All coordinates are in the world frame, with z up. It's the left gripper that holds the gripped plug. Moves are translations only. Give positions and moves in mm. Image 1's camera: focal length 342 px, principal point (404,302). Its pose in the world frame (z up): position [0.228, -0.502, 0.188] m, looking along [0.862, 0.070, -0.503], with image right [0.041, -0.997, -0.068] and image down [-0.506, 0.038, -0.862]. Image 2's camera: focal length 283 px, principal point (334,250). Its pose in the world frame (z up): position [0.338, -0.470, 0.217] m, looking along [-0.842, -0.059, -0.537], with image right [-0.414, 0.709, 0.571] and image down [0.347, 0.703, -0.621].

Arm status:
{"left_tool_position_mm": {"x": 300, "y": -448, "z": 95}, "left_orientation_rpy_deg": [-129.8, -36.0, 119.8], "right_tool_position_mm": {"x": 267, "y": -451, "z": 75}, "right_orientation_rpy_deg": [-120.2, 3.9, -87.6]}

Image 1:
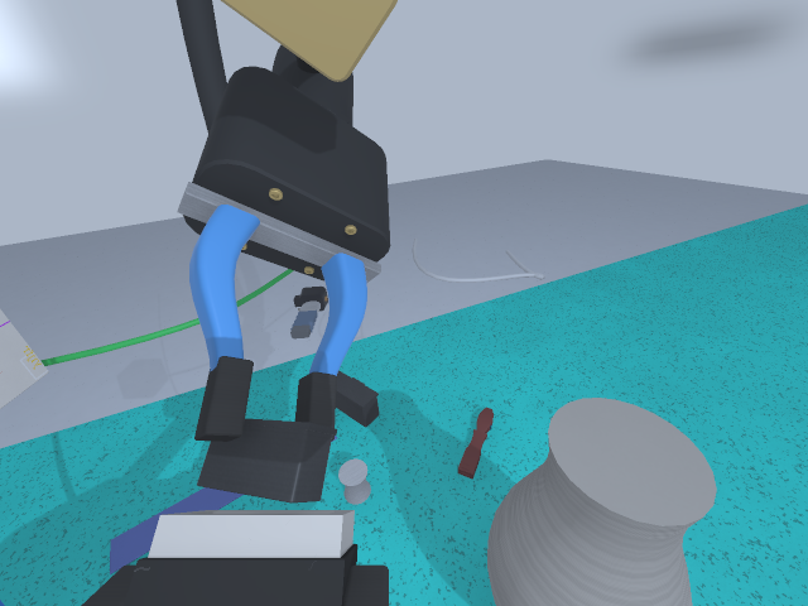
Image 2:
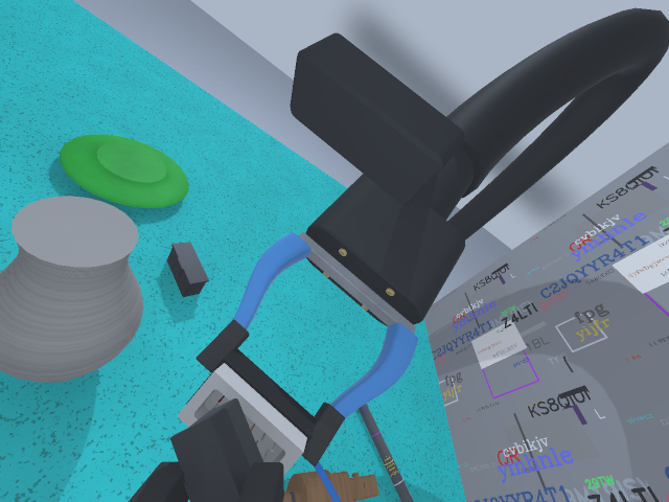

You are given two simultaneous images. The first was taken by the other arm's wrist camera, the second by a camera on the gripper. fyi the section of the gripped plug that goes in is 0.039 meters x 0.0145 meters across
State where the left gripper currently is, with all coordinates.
{"x": 300, "y": -448, "z": 95}
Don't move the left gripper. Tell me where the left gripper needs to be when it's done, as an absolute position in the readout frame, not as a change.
{"x": 300, "y": -448, "z": 95}
